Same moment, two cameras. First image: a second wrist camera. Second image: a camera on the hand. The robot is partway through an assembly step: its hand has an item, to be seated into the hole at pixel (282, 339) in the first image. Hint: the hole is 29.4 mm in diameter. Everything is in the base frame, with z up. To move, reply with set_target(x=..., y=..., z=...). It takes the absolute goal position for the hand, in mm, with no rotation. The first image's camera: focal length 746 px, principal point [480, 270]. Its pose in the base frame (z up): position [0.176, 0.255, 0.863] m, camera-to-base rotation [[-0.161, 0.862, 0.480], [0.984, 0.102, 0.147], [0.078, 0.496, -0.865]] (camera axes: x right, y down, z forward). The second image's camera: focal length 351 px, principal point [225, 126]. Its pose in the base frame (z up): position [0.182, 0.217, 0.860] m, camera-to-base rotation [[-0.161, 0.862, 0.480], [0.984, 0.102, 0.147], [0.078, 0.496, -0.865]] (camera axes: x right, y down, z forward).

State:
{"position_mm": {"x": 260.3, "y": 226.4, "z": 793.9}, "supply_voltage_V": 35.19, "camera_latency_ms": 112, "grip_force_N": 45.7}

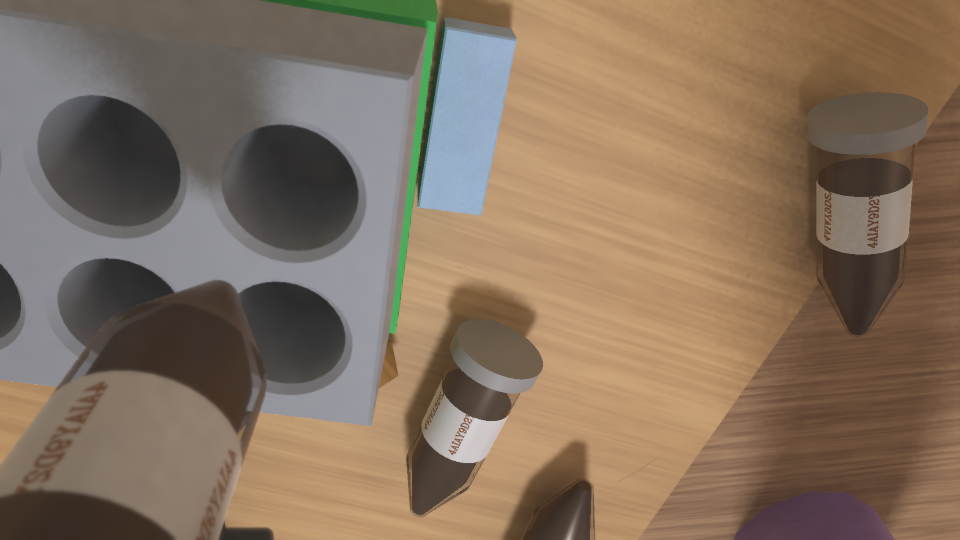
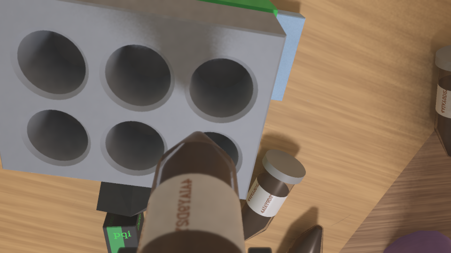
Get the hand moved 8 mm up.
set_target(x=260.3, y=226.4, z=801.9)
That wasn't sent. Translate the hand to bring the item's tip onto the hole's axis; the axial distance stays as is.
set_target(x=285.7, y=233.7, z=794.5)
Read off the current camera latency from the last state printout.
112 ms
